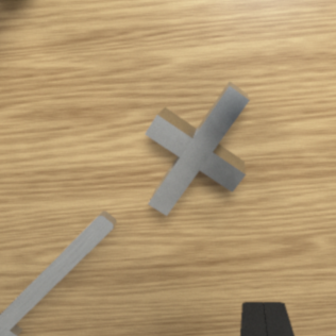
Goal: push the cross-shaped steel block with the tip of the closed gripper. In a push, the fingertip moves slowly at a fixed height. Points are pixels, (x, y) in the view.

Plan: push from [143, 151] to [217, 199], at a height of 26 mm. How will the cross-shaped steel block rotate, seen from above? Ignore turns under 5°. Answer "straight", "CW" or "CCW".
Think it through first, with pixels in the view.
In the view, it goes mostly right.
The center of mass is at [198, 148]. Projected to the push's height, it's at [196, 152].
The push's line passes below the center of mass.
Pushing right, below the center of mass, turns it counterclockwise.
Answer: CCW
